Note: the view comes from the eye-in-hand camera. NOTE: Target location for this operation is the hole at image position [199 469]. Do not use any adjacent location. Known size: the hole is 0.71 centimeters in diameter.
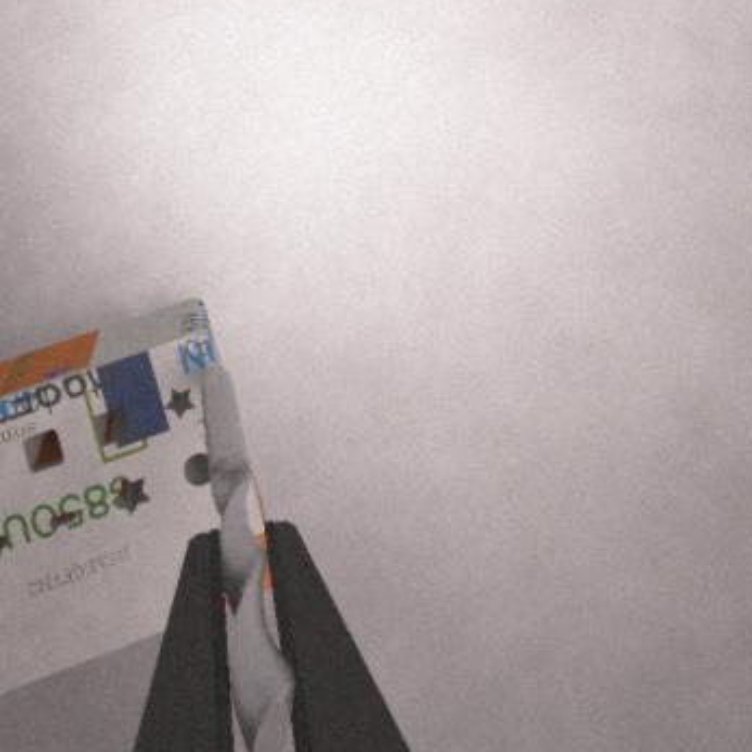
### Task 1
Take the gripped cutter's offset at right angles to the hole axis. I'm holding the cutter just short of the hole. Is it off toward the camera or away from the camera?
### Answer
It's off toward the camera.

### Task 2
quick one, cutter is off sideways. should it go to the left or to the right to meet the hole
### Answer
to the left
